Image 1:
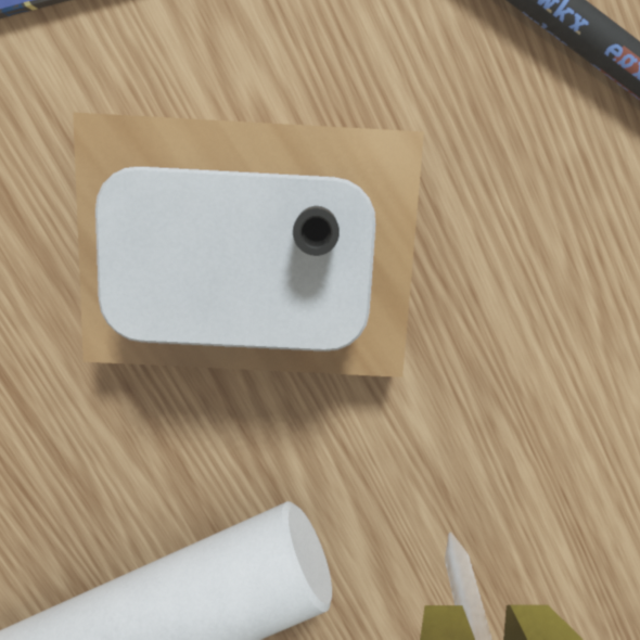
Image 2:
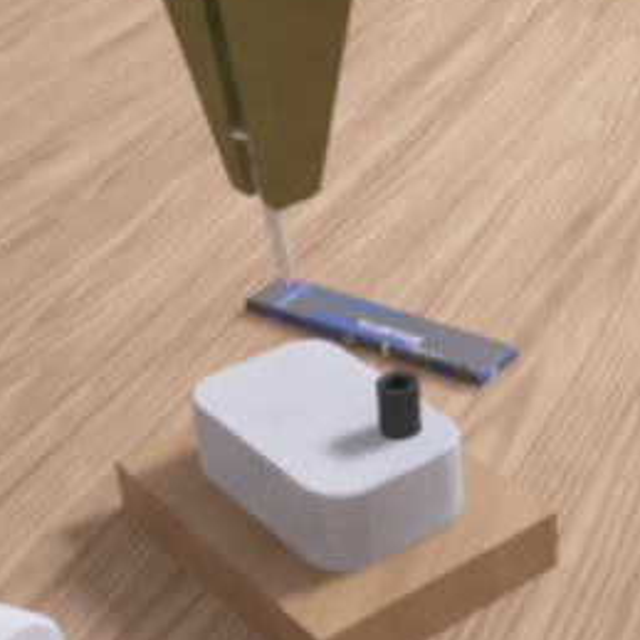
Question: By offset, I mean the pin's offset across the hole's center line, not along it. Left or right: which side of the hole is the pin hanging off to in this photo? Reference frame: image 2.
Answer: left
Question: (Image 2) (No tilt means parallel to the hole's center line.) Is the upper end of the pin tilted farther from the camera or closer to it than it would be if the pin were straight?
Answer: closer
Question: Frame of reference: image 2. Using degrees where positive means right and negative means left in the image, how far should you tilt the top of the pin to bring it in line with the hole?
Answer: 5.9°
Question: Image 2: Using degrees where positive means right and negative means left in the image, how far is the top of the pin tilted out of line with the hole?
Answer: -5.9°
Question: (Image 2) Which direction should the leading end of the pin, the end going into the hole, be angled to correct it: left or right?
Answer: left
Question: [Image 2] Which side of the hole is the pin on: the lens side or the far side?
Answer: the lens side
